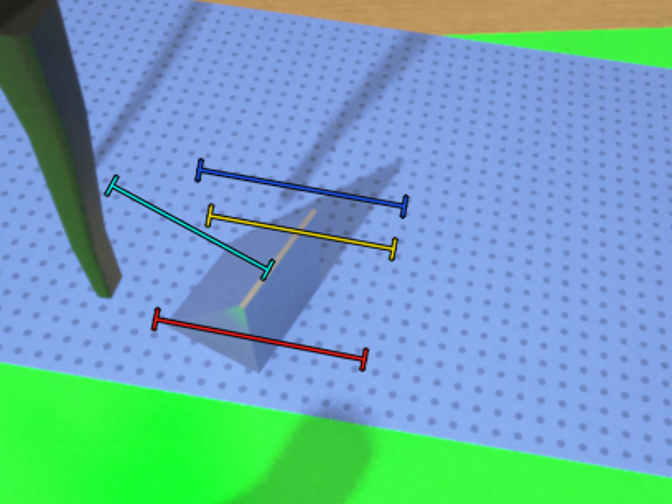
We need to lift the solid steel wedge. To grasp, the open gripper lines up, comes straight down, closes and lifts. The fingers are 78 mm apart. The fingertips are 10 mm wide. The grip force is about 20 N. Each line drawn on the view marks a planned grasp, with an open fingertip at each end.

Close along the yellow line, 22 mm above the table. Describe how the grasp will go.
It slips out of the fingers as they lift.
